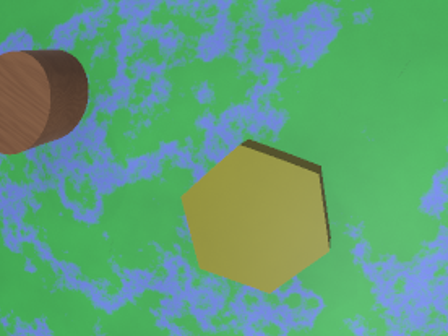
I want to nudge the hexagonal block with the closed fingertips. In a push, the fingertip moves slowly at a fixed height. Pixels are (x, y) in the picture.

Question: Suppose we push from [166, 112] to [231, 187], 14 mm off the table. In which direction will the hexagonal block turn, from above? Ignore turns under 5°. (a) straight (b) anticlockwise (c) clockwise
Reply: a
